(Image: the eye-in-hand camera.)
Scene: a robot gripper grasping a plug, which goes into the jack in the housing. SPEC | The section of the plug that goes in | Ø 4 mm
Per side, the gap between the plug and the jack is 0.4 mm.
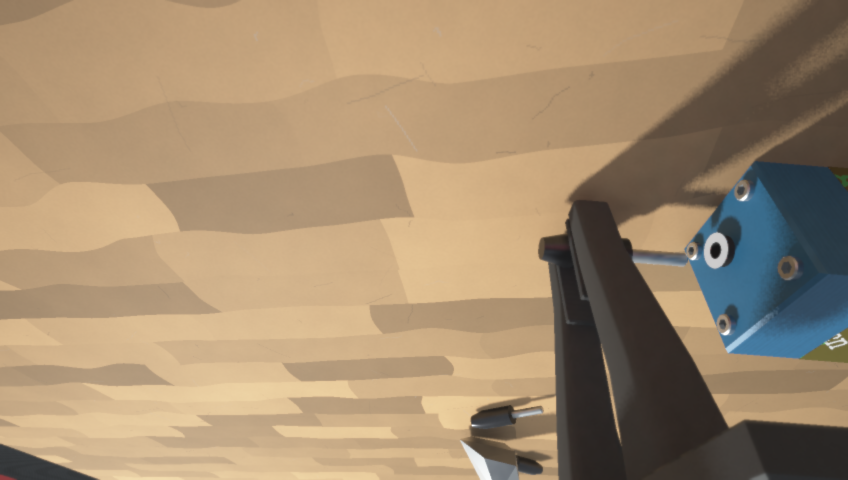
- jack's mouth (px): (715, 250)
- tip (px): (685, 259)
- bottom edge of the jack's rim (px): (714, 259)
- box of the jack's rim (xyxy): [710, 241, 721, 259]
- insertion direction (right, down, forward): [1.00, 0.08, 0.02]
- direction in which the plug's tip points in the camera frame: [1.00, 0.08, 0.02]
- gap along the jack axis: 3.4 mm
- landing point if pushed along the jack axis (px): (696, 260)
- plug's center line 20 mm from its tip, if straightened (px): (617, 254)
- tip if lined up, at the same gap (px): (703, 249)
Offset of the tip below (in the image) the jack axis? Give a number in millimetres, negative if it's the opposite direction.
3.4
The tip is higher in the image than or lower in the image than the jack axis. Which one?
lower
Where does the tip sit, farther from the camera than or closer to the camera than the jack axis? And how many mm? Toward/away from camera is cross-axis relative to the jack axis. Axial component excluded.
8.0 mm farther
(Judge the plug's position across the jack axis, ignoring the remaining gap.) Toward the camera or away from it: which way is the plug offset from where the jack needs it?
Away
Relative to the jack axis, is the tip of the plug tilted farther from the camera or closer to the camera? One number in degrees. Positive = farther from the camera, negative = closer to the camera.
0
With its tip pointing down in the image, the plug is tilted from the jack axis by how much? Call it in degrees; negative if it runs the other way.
0
